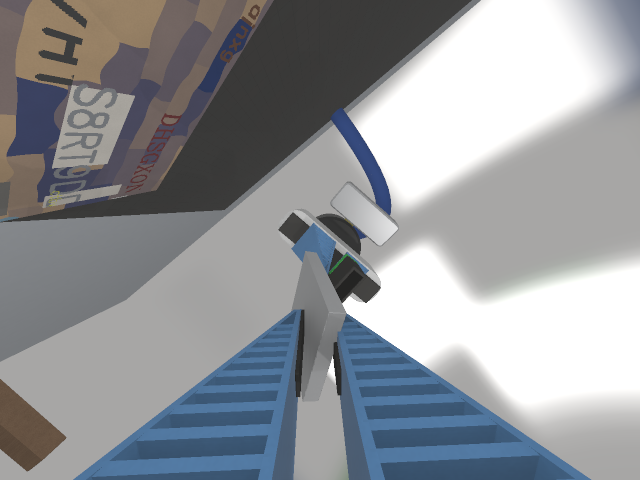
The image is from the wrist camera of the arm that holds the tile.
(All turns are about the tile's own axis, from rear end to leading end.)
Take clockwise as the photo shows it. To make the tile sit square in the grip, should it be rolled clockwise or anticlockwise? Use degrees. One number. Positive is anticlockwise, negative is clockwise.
15
